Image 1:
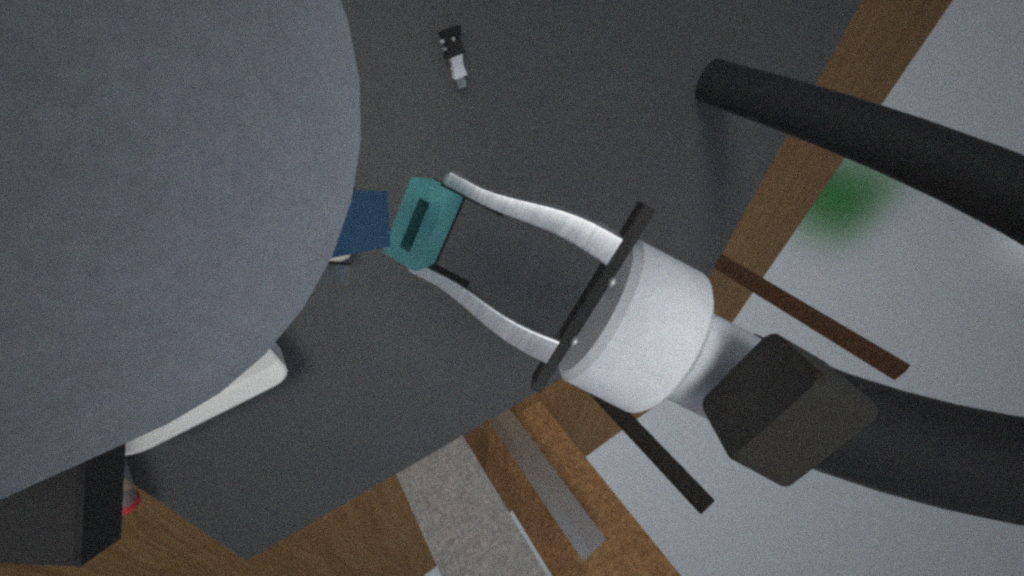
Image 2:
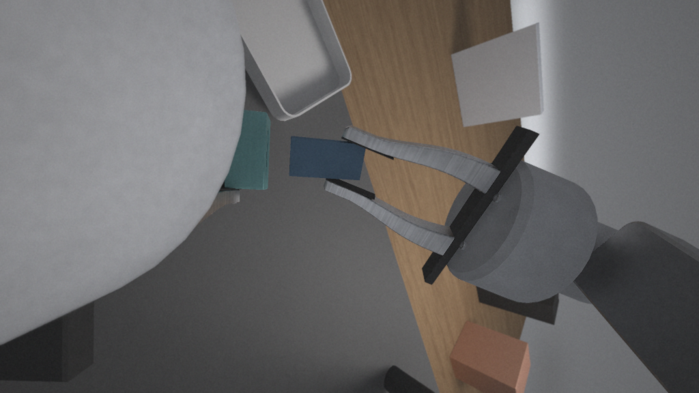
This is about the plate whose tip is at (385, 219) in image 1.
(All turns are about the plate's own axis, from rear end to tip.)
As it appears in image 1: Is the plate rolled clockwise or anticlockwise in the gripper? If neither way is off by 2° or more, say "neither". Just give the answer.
neither
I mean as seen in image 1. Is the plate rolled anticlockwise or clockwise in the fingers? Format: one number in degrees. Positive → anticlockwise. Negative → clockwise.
-1
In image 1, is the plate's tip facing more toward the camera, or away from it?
Away
